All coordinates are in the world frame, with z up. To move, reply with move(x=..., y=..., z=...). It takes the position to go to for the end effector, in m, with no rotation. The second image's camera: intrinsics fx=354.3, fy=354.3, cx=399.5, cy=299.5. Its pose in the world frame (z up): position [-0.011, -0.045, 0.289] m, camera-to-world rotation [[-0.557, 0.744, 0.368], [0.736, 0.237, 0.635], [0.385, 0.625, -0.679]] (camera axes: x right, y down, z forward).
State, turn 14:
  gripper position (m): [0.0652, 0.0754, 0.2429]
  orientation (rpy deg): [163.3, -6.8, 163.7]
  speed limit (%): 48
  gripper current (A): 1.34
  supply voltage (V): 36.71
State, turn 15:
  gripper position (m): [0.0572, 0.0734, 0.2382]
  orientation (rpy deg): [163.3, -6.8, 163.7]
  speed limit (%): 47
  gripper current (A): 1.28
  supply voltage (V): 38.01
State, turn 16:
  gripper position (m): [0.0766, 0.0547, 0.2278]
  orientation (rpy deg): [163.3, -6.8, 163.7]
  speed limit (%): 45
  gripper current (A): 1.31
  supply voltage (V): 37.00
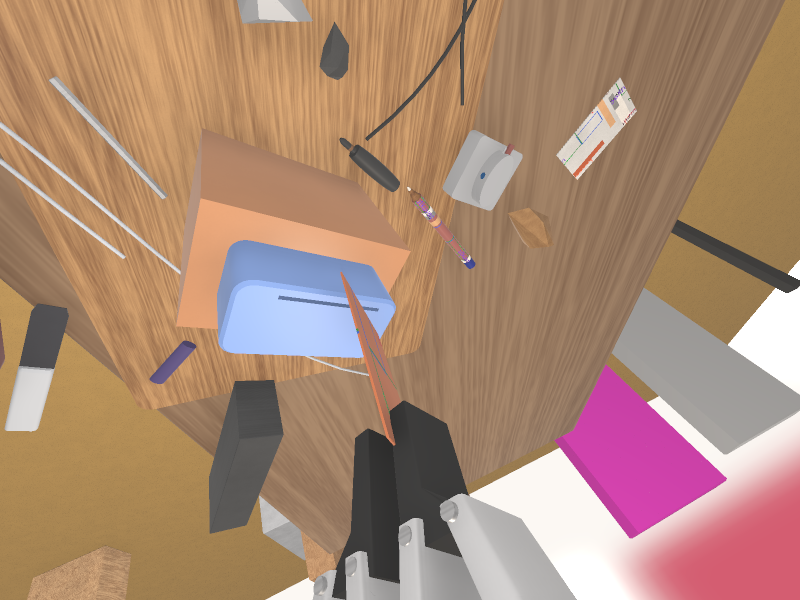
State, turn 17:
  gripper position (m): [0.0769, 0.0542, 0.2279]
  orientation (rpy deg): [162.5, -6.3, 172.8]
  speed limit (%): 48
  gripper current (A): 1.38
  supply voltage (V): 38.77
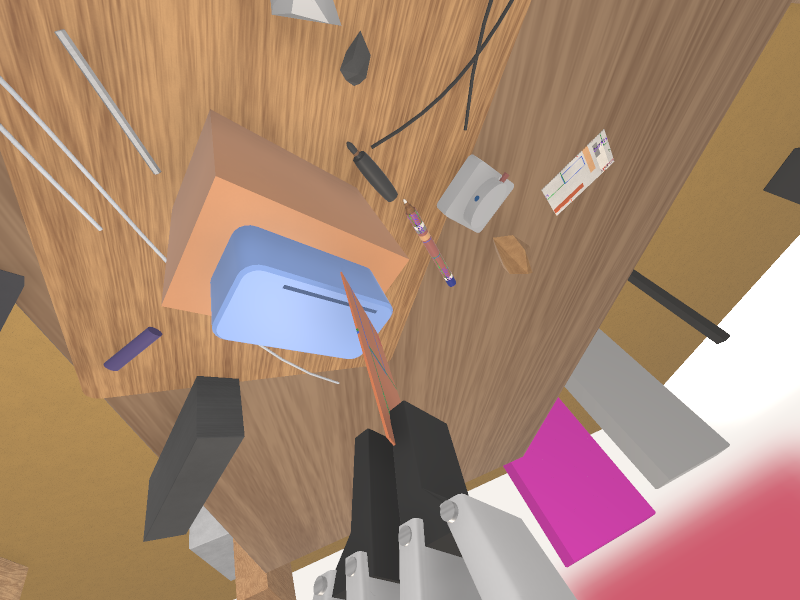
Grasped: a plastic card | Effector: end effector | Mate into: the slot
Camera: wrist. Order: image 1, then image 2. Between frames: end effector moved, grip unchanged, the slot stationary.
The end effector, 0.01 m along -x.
move(x=0.0669, y=0.0542, z=0.2279)
